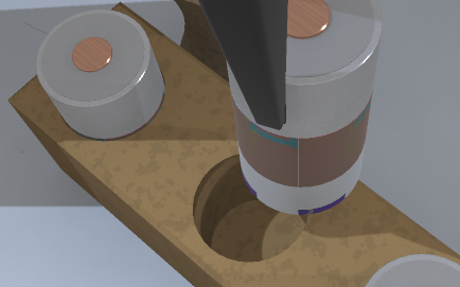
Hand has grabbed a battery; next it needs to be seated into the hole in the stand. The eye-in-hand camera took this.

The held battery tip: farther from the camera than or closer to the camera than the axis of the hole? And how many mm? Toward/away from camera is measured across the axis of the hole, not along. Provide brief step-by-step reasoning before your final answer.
Leading end at [301, 160], hole at [250, 205]
Gap along the axis ≈ 15.9 mm
Pushed straight in, it lands at [302, 182]
Its miss has a component of 14.8 px farther from the camera
Scale that way ≈ 3.21 px/mm
Offset = 14.8 / 3.21 = 4.6 mm
Answer: 4.6 mm farther

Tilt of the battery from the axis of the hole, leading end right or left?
Left

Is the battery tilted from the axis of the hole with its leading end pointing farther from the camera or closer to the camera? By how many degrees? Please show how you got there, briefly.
Leading end at [301, 160]
50 mm back along its center line: [301, 50]
If it were straight, that would be at [295, 65]
The difference has a component of 14.6 px farther from the camera
At about 3.95 px/mm, that's 14.6 / 3.95 = 3.7 mm
Its back end leans asin(3.7 / 50) = 4° that way, so its leading end points closer to the camera
Answer: 4° closer
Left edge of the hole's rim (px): [192, 213]
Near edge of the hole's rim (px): [258, 261]
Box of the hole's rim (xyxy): [193, 152, 309, 262]
